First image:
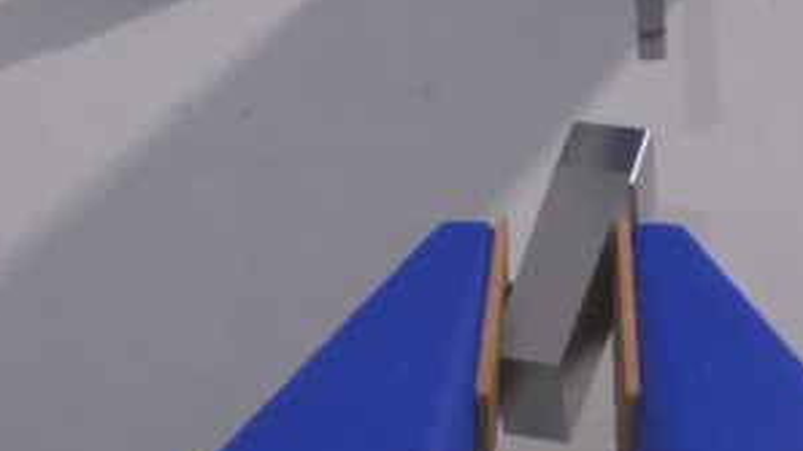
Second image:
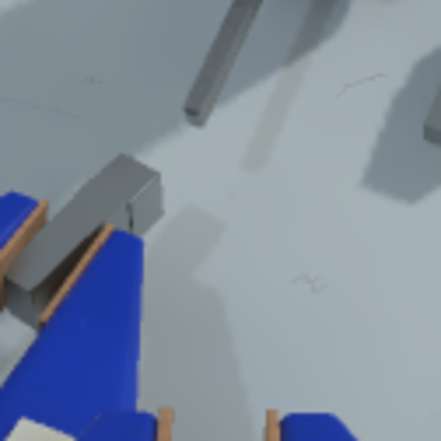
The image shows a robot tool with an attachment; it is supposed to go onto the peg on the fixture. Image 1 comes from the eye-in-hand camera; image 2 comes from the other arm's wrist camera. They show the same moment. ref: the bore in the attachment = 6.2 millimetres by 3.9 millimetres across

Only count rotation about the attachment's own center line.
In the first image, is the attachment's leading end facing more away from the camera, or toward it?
Away
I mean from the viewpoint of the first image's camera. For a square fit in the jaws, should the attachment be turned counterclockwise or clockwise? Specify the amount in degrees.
Clockwise, 6.2°
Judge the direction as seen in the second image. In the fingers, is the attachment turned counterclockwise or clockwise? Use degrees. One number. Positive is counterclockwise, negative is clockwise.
6.2
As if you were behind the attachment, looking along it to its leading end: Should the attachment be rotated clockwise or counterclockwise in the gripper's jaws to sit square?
Clockwise
